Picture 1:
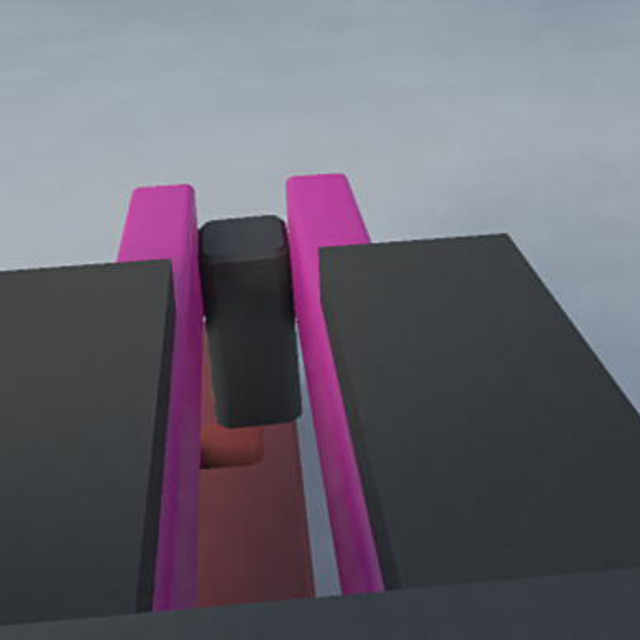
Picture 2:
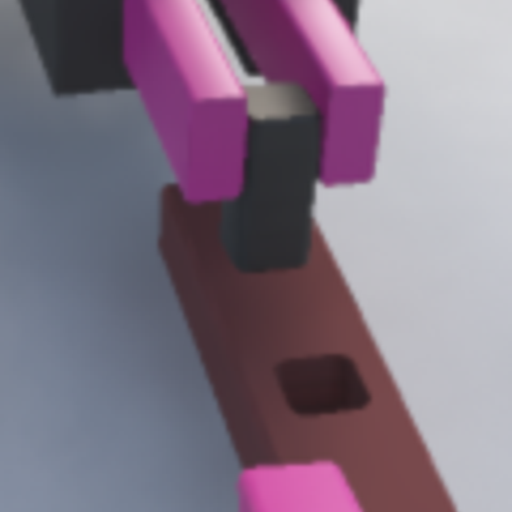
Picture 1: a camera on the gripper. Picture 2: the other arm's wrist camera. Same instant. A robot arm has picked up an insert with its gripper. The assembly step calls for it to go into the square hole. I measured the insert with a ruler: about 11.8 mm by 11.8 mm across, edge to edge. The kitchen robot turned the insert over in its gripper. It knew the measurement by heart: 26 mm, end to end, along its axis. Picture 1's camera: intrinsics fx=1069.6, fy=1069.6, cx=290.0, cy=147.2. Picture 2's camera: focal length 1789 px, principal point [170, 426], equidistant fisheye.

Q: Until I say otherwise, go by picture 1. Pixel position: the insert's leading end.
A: [258, 403]
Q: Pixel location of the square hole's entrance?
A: [221, 444]
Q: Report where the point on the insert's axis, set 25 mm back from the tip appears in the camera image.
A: [243, 243]
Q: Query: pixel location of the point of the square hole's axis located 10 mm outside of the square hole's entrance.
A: [217, 386]
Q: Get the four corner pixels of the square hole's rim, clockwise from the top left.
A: [181, 425], [262, 419], [264, 464], [177, 471]
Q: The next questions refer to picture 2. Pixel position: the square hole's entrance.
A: [322, 384]
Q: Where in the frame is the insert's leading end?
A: [263, 253]
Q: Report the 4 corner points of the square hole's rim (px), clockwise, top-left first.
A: [269, 361], [349, 351], [375, 407], [293, 418]
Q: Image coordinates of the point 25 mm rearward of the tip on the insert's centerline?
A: [275, 108]
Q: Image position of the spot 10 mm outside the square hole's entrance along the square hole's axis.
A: [328, 334]
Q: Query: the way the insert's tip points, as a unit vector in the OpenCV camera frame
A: [-0.04, 0.79, 0.61]
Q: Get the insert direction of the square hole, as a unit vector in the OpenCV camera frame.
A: [-0.04, 0.73, 0.69]
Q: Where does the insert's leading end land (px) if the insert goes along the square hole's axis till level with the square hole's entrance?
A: [256, 328]
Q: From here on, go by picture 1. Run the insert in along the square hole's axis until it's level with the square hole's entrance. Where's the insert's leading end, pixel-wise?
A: [265, 497]
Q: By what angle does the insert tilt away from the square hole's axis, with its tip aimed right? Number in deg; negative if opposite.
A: 1
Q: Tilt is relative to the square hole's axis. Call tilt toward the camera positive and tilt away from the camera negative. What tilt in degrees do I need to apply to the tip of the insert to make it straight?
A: +5°
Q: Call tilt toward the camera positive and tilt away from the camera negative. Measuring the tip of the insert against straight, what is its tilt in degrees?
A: -5°
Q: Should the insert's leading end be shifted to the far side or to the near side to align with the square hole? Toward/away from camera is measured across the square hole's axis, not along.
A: Far side
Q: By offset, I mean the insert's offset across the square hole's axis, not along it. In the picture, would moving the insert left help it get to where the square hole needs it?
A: Yes
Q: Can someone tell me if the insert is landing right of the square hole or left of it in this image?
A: It's landing right of it.
